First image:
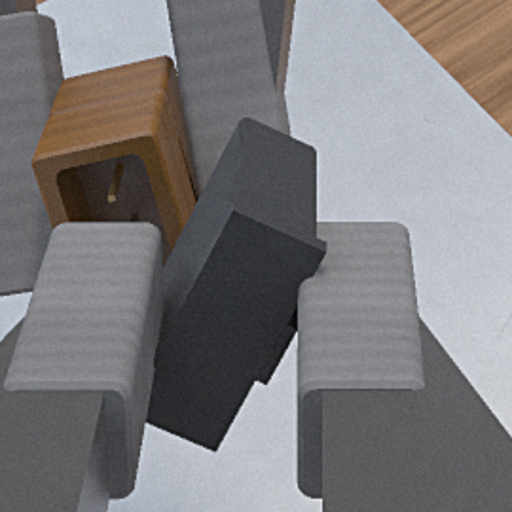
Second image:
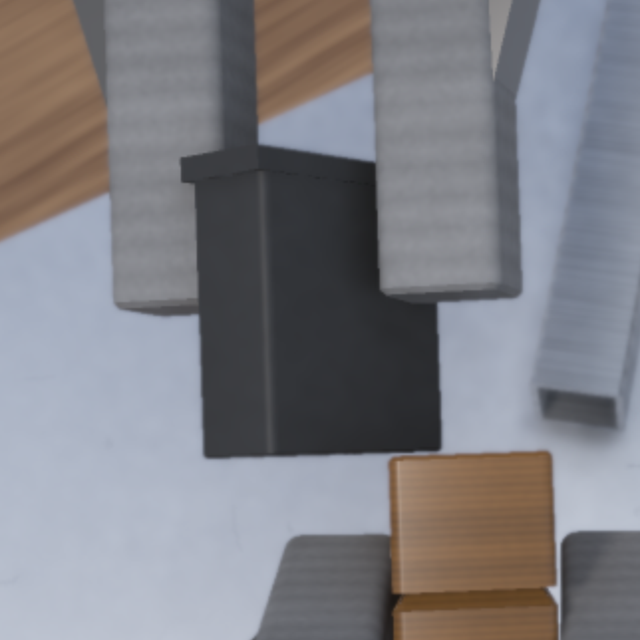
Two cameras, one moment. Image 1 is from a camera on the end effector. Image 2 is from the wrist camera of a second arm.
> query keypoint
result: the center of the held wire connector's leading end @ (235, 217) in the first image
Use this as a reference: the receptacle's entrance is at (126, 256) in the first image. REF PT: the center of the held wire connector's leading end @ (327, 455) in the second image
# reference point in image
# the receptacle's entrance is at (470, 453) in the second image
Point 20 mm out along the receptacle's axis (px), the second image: (462, 222)
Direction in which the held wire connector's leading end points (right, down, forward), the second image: [0.04, 1.00, -0.03]
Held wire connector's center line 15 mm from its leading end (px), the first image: (229, 284)
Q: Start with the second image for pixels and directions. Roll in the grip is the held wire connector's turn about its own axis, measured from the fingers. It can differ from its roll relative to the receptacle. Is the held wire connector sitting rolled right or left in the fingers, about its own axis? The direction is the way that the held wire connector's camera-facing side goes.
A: Left
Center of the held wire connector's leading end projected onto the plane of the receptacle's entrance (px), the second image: (327, 458)
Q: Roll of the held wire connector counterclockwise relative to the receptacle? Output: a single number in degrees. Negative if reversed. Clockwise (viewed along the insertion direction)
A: -40
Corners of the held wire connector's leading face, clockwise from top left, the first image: (242, 113), (319, 148), (229, 316), (154, 283)
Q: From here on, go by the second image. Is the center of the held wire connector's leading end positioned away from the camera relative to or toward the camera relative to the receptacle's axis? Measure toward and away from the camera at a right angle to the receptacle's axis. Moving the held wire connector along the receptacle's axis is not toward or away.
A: Toward
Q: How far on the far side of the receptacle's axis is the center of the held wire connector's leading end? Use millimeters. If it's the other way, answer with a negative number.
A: -1.3
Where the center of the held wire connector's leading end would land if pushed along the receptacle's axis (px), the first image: (236, 215)
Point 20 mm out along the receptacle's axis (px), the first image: (104, 352)
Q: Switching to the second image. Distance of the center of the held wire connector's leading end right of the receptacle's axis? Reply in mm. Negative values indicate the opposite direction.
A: -12.1
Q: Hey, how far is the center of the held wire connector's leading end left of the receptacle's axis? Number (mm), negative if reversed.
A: +12.1
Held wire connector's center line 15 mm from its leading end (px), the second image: (321, 278)
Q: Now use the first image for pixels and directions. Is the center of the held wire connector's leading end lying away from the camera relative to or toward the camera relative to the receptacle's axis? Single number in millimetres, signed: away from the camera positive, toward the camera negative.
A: -6.4
